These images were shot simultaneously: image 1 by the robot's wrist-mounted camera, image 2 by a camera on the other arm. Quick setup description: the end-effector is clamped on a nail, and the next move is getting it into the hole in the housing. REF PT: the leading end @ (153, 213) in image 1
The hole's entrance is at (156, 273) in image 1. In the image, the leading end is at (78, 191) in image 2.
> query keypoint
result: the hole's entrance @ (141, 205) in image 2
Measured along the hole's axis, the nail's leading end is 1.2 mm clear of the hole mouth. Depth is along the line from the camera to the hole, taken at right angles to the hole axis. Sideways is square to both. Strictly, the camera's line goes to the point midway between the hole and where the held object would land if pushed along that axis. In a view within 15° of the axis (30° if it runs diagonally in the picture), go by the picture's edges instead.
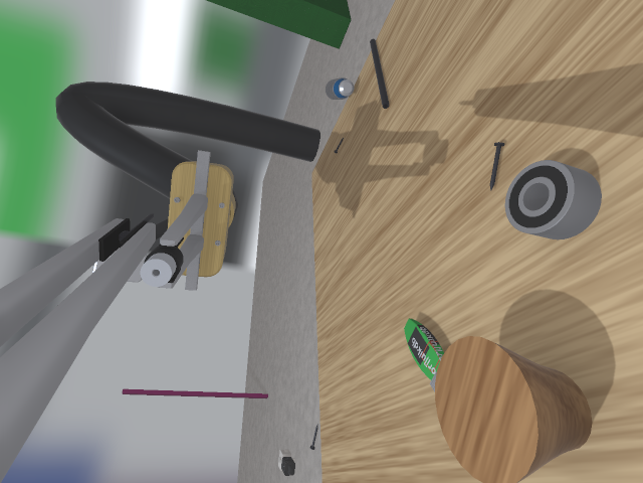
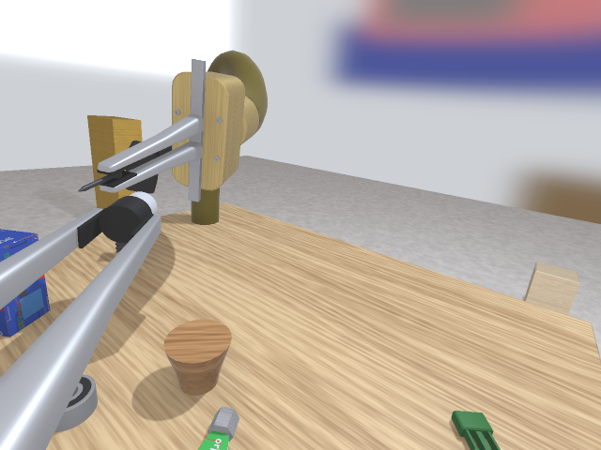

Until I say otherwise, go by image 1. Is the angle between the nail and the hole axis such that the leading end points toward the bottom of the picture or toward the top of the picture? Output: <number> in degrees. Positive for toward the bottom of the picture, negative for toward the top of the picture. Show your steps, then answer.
Leading end at (153, 213)
10 mm back along its center line: (145, 221)
If it were straight, that would be at (147, 217)
The difference has a component of 3.8 px toward the bottom of the picture
At about 2.25 px/mm, that's 3.8 / 2.25 = 1.7 mm
Its rear end leans asin(1.7 / 10) = 10° that way, so its leading end points toward the top of the picture
=> -10
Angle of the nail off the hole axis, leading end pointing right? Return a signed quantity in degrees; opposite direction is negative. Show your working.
Leading end at (153, 213)
10 mm back along its center line: (145, 221)
If it were straight, that would be at (147, 217)
The difference has a component of 2.9 px left
At about 2.46 px/mm, that's 2.9 / 2.46 = 1.2 mm
Its rear end leans asin(1.2 / 10) = 7° that way, so its leading end points right
=> 7
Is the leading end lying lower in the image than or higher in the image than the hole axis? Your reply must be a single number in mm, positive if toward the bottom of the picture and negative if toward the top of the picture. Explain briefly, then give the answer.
Leading end at (153, 213), hole at (156, 273)
Gap along the axis ≈ 1.2 mm
Pushed straight in, it lands at (154, 213)
Its miss has a component of 59.6 px toward the top of the picture
Scale that way ≈ 2.04 px/mm
Offset = 59.6 / 2.04 = 29.2 mm
=> -29.2
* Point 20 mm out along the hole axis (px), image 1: (144, 288)
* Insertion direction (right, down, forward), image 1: [-0.20, -0.20, 0.96]
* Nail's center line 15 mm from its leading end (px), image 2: (99, 181)
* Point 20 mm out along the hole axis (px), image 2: (155, 193)
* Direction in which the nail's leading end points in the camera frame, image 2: [-0.11, 0.40, -0.91]
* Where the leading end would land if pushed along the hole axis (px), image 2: (76, 192)
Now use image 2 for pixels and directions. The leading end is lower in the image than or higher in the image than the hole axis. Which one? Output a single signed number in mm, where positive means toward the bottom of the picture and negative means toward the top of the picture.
-21.4
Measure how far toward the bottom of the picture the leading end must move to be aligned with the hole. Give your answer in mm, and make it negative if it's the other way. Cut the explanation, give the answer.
21.4
